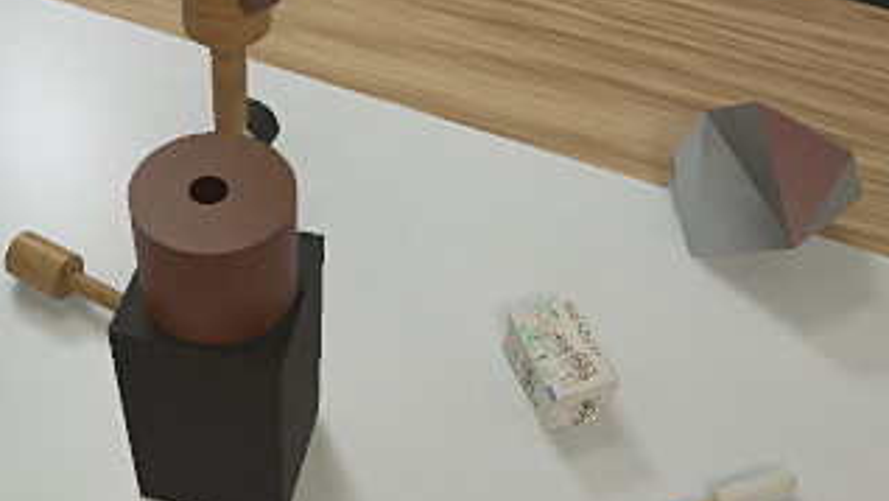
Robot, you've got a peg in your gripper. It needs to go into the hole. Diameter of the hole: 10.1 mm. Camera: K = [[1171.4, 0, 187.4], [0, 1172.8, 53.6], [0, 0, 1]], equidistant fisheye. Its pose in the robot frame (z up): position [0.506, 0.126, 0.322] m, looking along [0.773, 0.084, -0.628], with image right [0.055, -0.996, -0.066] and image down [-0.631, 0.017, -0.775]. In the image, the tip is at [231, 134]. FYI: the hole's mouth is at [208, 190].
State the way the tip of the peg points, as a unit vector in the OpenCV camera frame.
[0.05, 0.75, 0.66]
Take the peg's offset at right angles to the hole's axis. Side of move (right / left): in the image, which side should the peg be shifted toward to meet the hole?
Left
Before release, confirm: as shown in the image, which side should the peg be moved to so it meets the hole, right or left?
Left
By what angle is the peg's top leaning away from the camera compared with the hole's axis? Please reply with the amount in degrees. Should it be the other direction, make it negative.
-2
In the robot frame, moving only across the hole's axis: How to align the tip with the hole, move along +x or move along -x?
+x
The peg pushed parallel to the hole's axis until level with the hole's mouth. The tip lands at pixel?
[236, 224]
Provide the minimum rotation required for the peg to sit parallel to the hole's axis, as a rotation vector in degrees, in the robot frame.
[-1, 2, 0]
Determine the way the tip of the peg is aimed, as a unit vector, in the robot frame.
[0.04, 0.02, -1.00]
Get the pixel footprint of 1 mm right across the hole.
4.0
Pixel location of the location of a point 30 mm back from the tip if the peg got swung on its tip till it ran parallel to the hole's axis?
[225, 29]
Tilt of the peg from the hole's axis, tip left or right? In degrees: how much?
Left, 1°
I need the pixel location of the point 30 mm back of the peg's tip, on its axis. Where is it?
[227, 32]
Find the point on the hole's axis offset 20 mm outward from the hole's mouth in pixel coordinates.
[203, 131]
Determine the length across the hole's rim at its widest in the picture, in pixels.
40 px
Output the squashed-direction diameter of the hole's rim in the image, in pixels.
29 px
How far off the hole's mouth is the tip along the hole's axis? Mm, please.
29.9 mm
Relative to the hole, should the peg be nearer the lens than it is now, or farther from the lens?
Farther
